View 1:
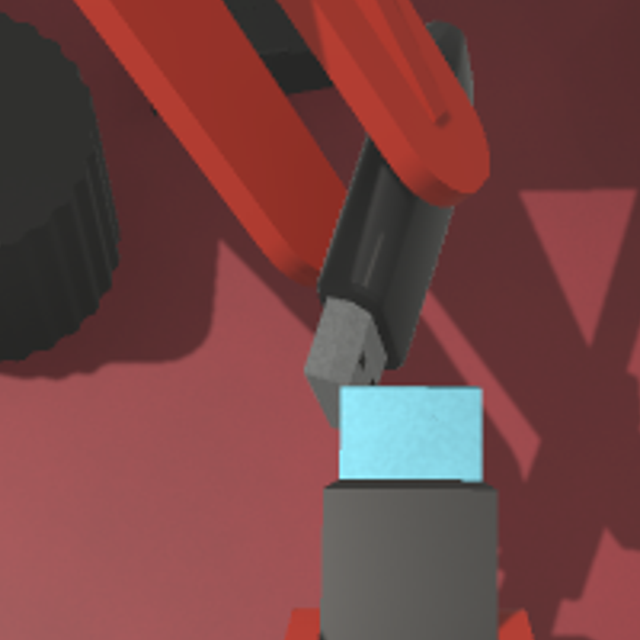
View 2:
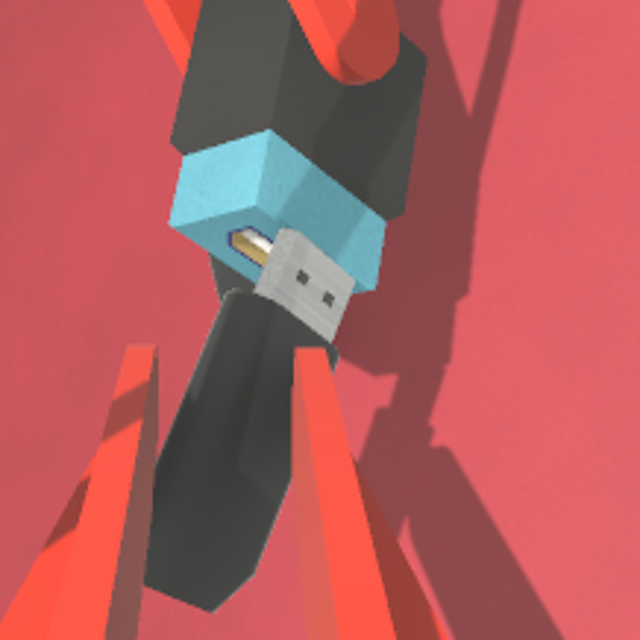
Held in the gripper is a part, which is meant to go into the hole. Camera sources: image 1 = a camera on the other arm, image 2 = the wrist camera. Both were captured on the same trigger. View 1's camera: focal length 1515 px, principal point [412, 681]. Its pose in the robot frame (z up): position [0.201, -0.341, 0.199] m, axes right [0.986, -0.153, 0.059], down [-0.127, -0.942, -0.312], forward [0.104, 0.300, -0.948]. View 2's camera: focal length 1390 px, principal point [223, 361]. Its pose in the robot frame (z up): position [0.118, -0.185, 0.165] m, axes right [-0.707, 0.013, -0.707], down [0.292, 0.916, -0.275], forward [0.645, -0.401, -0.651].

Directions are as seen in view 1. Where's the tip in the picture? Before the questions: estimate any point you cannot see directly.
[336, 406]
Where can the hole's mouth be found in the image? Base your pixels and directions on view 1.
[411, 427]
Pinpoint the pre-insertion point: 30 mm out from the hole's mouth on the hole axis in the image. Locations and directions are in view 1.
[413, 173]
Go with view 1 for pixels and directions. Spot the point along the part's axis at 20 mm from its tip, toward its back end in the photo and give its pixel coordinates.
[389, 241]
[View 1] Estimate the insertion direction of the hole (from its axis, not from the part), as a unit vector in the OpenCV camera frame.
[-0.01, 0.98, -0.20]
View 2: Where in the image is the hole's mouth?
[273, 259]
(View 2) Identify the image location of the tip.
[313, 252]
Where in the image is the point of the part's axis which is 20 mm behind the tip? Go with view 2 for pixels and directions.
[251, 407]
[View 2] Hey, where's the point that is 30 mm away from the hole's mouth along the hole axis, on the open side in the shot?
[230, 488]
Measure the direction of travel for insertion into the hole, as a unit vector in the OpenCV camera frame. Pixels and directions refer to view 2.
[0.18, -0.91, 0.37]
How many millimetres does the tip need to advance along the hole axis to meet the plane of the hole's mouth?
1.6 mm
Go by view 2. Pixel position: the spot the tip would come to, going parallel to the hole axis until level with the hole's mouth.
[315, 241]
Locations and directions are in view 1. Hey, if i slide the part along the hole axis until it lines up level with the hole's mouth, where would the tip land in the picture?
[336, 420]
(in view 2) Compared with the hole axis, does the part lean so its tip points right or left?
Right
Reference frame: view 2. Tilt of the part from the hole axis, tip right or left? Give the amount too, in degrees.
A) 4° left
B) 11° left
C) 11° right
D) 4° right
C
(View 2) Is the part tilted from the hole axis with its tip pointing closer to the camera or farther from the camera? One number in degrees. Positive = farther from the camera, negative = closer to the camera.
-11
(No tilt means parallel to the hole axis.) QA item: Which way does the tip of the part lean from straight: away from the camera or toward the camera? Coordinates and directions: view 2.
The tip leans 11° toward the camera.
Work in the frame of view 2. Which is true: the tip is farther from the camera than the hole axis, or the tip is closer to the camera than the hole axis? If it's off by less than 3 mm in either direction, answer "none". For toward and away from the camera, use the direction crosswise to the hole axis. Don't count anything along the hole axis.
Closer
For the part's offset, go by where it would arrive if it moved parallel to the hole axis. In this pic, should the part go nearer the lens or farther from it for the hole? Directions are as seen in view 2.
Farther
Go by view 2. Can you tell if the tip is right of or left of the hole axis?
Right
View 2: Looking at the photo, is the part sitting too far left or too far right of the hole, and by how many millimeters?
Too far right, 4.6 mm
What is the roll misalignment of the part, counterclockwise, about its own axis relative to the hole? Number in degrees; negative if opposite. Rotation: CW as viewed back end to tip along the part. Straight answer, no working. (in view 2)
-9
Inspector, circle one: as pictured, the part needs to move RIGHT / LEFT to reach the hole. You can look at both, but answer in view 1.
Right
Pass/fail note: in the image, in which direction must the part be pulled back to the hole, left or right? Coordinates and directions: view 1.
Right
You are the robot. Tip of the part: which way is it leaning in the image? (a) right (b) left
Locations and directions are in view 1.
b
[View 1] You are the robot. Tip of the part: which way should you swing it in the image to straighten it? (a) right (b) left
a
